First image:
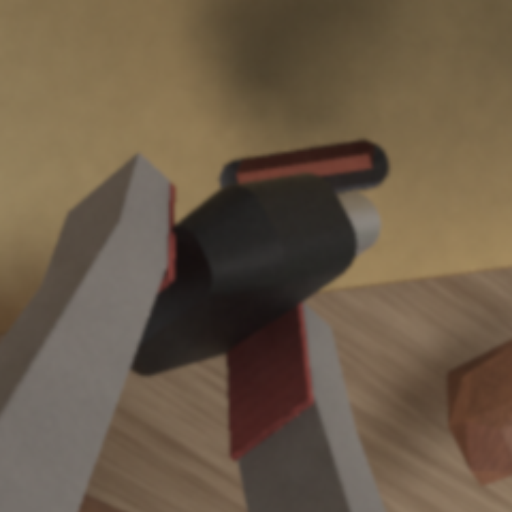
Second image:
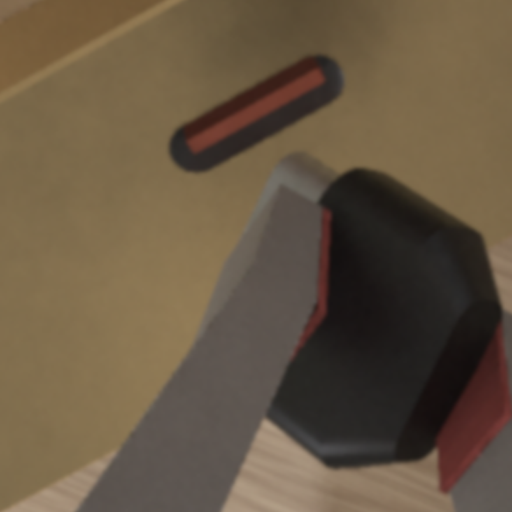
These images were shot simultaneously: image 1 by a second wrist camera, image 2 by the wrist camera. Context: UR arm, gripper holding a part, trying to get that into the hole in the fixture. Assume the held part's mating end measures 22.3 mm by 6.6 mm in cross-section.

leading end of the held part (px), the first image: x=310, y=255
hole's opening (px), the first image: x=303, y=173
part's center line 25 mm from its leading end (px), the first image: x=167, y=287
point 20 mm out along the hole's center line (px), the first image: x=285, y=243
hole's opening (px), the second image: x=256, y=114
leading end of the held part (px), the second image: x=256, y=244
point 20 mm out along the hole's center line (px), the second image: x=279, y=201
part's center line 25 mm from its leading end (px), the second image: x=427, y=366
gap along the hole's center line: 24.8 mm
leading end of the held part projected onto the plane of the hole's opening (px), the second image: x=230, y=131
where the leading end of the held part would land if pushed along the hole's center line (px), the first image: x=330, y=167
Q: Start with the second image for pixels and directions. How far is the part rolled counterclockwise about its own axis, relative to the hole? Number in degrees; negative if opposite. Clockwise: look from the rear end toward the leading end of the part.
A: 29
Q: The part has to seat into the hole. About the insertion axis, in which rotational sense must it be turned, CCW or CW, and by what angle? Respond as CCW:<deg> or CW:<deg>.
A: CW:29
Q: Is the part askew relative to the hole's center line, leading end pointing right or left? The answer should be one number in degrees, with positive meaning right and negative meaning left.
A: -32
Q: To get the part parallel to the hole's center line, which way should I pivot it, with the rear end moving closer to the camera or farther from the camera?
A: closer
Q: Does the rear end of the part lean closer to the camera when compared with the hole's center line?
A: no
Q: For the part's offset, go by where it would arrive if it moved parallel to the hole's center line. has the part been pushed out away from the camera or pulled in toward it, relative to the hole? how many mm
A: pushed out away from the camera, 1.4 mm
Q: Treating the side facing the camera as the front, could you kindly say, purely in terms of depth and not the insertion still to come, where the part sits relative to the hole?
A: Behind it
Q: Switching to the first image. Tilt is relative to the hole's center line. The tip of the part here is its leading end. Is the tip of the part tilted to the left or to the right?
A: The tip is tilted to the right.
